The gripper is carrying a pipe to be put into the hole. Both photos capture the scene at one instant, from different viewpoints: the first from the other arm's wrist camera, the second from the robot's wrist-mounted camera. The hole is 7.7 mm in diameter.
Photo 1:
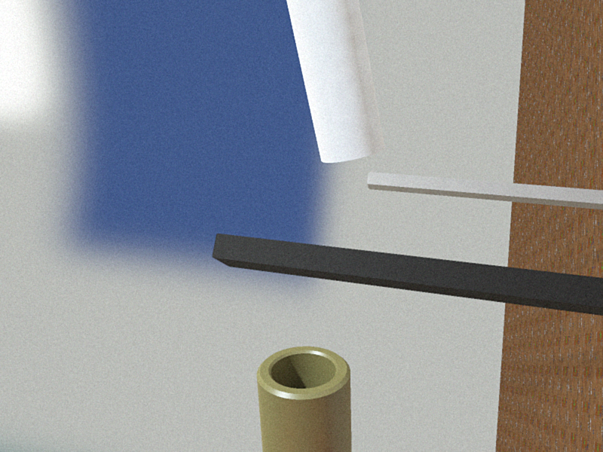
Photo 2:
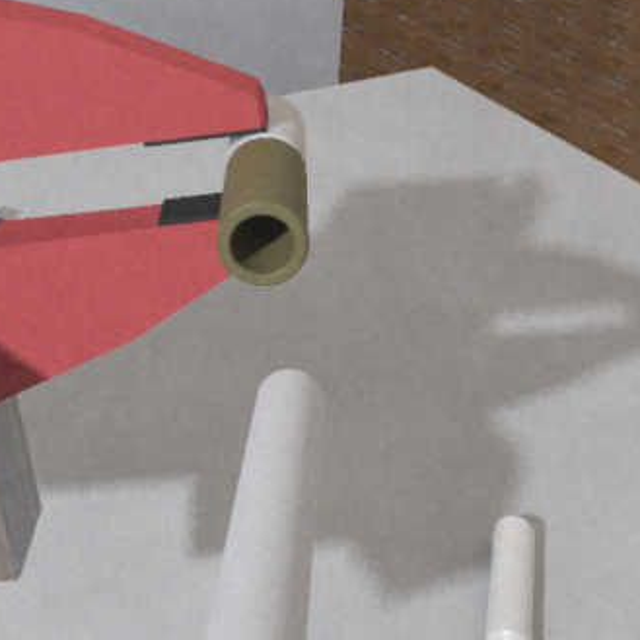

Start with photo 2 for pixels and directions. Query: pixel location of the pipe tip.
(290, 401)
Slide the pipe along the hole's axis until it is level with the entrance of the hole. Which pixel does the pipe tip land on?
(290, 290)
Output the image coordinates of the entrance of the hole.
(262, 245)
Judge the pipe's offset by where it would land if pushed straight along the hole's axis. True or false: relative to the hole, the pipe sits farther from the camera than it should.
True
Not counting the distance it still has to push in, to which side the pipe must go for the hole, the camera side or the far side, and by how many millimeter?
To the camera side, 6 mm.
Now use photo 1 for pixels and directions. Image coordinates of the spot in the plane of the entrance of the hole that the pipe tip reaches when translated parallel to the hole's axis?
(355, 356)
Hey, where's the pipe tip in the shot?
(352, 153)
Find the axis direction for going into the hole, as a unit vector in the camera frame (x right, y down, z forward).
[0.05, 0.96, 0.28]
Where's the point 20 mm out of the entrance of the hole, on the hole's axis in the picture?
(295, 203)
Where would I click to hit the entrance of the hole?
(303, 368)
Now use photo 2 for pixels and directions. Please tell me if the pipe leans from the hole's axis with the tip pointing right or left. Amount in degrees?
Right, 3°
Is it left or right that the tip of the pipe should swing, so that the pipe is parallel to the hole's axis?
Left
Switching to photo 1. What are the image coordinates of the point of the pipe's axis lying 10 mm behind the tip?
(333, 58)
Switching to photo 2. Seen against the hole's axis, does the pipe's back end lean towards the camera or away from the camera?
Towards
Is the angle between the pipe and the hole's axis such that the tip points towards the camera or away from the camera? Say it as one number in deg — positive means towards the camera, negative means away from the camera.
-10
